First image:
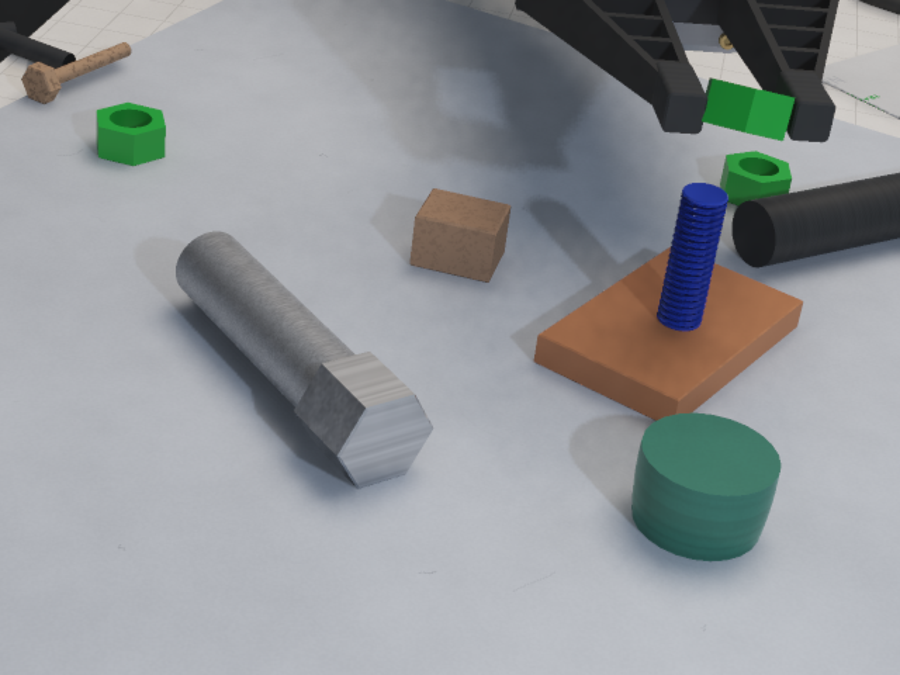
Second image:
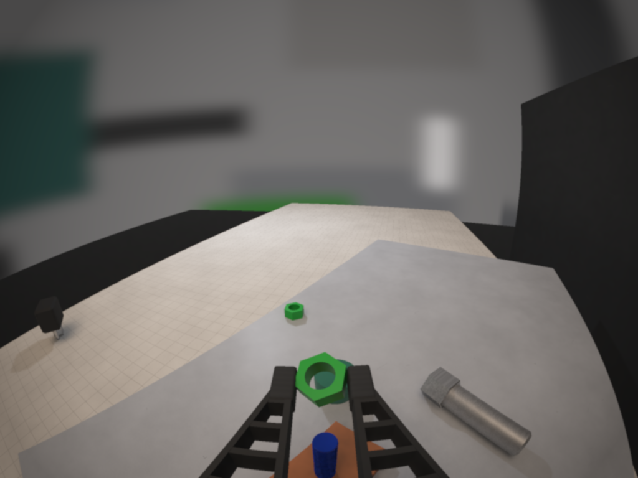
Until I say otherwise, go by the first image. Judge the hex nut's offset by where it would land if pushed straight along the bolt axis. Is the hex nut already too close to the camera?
Yes

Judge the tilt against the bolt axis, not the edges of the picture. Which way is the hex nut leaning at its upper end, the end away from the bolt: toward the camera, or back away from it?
Back away from it

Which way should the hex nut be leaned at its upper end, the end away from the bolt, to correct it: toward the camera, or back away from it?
Toward the camera

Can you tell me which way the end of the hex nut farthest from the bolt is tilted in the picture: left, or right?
Right

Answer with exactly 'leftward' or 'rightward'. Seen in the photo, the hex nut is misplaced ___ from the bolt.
rightward

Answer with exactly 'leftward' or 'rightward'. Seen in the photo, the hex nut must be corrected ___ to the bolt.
leftward

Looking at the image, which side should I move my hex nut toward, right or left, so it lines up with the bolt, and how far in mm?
Left, 5 mm
